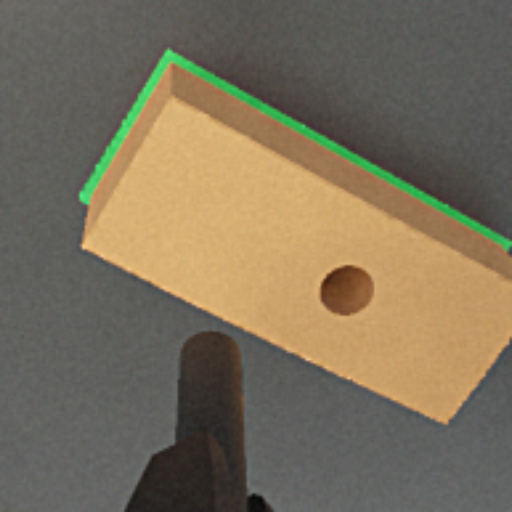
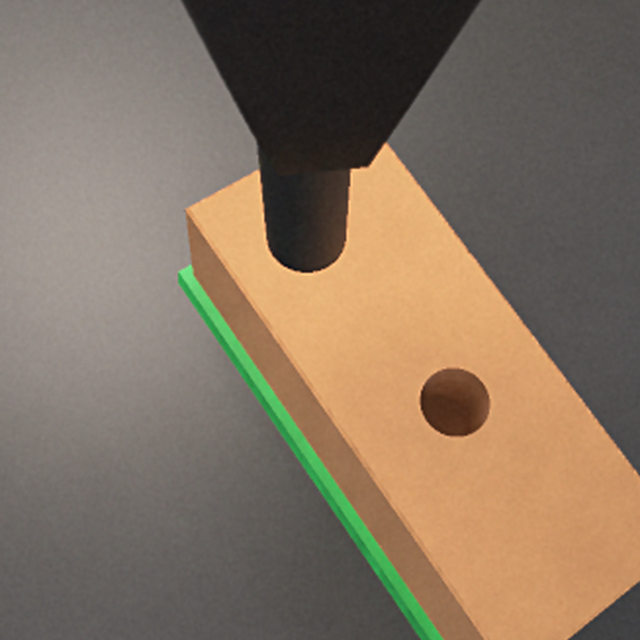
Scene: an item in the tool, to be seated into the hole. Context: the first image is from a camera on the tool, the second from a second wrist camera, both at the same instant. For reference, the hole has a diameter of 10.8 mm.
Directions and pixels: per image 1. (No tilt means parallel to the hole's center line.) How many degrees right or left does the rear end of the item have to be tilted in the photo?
3° right.
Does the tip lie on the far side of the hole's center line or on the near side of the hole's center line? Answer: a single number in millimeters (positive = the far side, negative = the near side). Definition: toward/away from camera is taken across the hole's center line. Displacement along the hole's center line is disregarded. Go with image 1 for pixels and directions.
-8.4
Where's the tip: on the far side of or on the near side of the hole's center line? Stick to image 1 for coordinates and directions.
near side
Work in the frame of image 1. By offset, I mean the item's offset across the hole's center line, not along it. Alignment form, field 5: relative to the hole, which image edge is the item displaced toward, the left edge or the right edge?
Left edge
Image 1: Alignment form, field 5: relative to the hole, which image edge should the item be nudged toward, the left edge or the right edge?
Right edge
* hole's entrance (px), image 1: [347, 290]
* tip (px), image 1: [210, 357]
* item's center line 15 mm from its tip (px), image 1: [210, 408]
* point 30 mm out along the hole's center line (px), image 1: [376, 369]
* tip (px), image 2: [306, 236]
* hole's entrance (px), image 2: [455, 402]
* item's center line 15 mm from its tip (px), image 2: [305, 182]
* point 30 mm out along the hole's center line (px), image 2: [498, 335]
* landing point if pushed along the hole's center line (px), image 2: [297, 312]
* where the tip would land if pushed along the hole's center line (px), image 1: [204, 284]
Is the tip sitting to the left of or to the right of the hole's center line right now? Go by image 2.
left
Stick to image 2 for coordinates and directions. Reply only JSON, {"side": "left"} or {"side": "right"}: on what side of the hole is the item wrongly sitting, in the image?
{"side": "left"}
